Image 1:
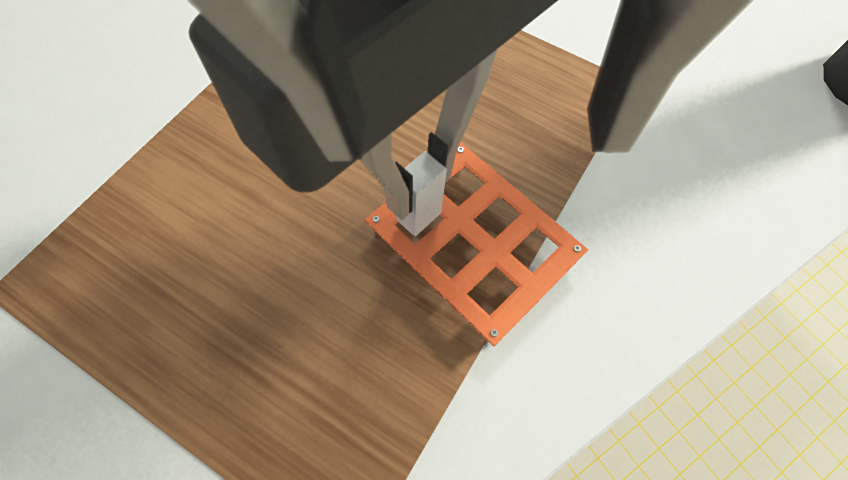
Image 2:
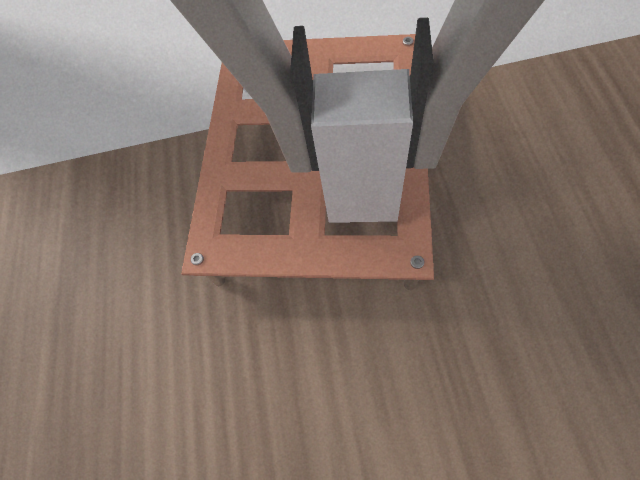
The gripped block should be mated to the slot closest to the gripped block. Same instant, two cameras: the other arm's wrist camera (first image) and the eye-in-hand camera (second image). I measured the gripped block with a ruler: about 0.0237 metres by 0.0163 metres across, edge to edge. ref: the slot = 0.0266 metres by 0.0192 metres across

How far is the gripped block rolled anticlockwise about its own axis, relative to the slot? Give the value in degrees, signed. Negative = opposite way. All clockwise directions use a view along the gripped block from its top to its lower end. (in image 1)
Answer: 1
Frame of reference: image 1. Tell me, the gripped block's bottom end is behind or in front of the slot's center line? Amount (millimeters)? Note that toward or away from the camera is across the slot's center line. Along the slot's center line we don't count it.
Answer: 0 mm
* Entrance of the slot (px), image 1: [419, 221]
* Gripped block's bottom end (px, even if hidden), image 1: [419, 217]
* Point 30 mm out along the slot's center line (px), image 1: [420, 198]
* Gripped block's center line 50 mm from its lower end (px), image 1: [420, 175]
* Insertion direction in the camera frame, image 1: [-0.03, 0.42, 0.91]
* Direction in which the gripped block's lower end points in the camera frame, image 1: [-0.03, 0.42, 0.91]
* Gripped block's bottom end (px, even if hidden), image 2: [362, 202]
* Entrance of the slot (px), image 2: [361, 210]
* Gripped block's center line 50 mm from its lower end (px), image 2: [361, 105]
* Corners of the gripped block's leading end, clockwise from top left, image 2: [331, 184], [393, 183], [395, 220], [330, 221]
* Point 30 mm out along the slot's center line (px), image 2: [360, 165]
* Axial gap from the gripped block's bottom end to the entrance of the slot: 7 mm
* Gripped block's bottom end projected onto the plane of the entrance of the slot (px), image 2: [362, 210]
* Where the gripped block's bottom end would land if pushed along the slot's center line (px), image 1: [418, 221]
